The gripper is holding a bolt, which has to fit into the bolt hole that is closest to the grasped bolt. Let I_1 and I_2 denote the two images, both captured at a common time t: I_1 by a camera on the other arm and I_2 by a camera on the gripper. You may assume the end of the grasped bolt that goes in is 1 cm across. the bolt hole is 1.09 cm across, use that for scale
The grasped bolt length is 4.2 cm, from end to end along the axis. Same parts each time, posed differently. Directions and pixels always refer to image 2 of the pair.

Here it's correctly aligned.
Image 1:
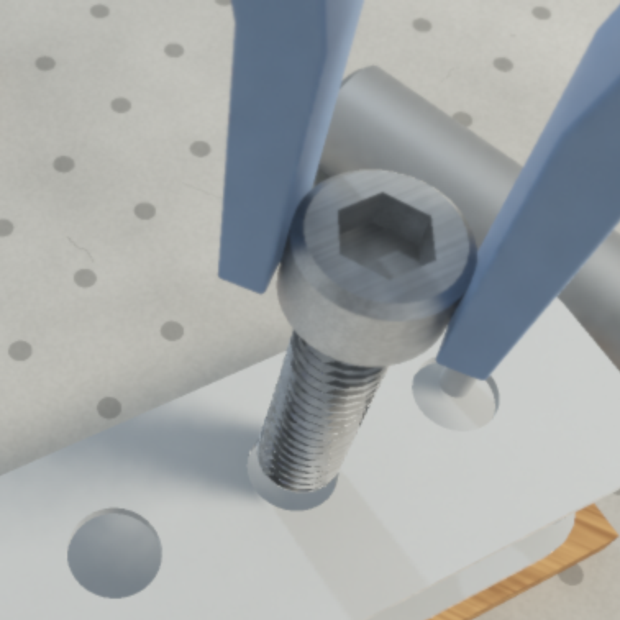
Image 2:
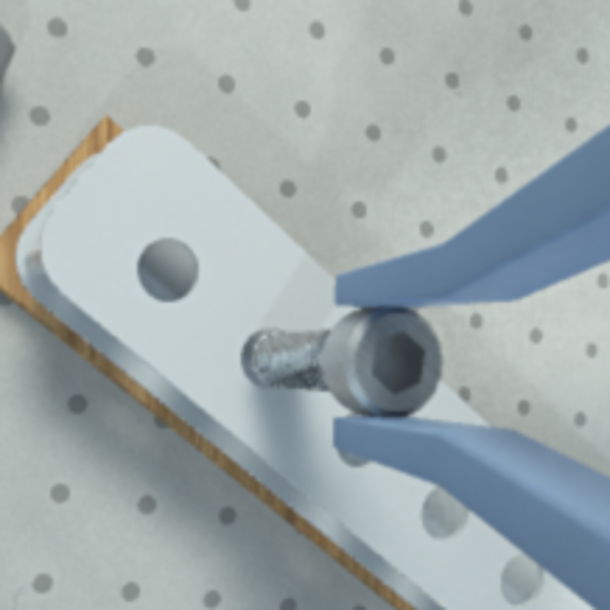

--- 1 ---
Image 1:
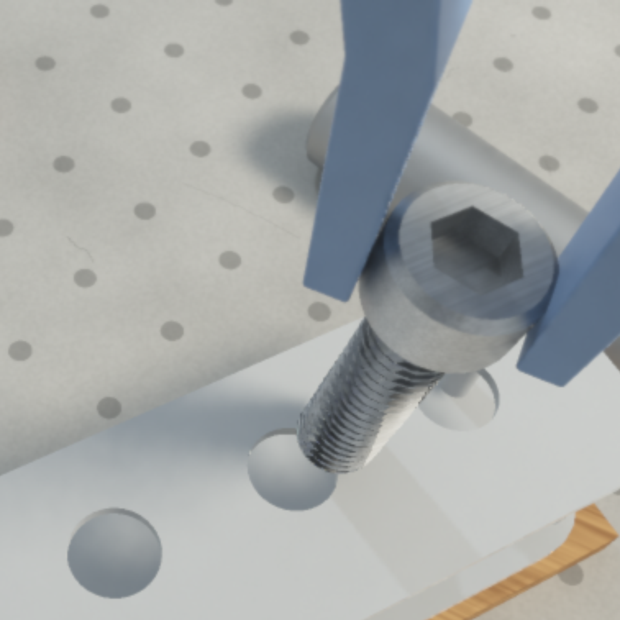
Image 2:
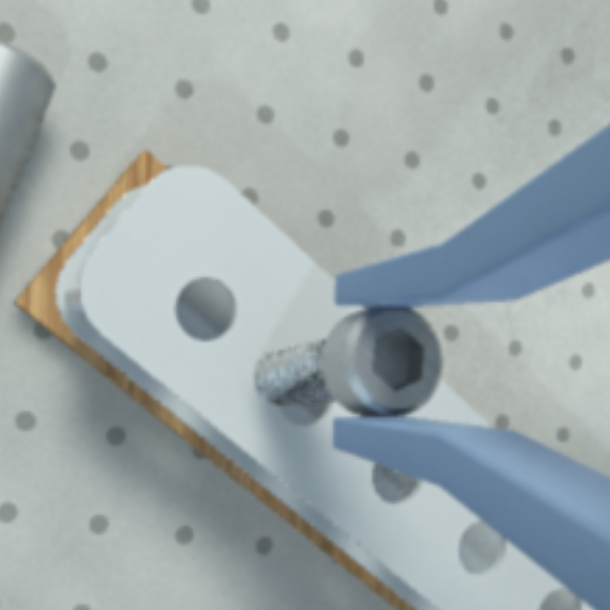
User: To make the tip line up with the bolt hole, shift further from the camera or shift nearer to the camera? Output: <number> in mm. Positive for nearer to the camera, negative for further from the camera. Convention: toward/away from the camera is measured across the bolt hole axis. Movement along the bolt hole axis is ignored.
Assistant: -6

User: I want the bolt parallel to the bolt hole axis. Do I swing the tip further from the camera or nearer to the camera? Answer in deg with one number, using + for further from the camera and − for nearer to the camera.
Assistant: 1
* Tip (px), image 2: (278, 378)
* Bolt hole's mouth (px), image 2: (306, 395)
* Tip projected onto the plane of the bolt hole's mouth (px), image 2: (276, 377)

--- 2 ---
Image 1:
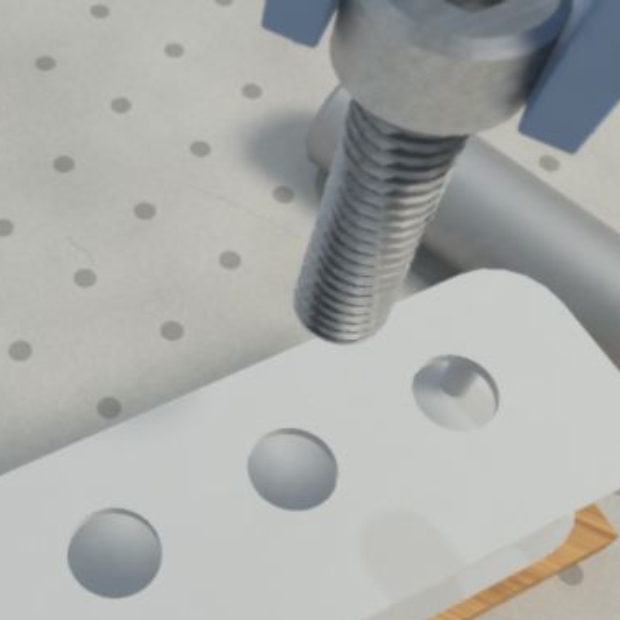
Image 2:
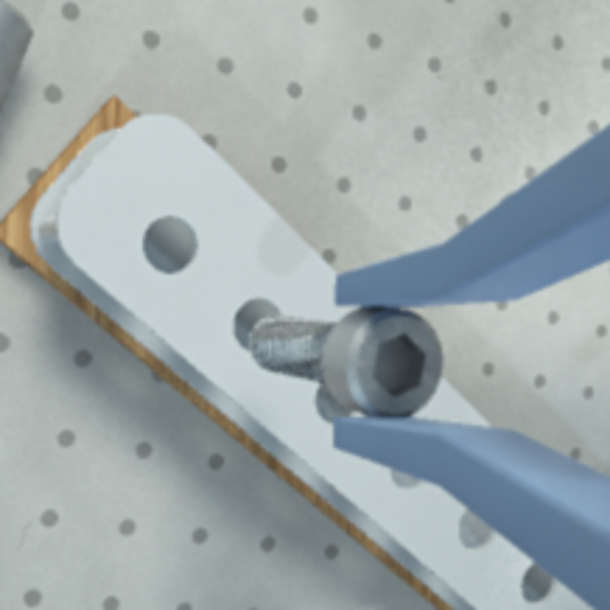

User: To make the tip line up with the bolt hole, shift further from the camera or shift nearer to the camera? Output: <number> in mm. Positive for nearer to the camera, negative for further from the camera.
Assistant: -7

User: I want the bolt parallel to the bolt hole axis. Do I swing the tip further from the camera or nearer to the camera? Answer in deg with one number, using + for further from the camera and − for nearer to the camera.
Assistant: 0
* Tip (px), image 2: (273, 343)
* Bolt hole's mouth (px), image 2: (258, 325)
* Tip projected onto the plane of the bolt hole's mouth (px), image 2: (224, 334)
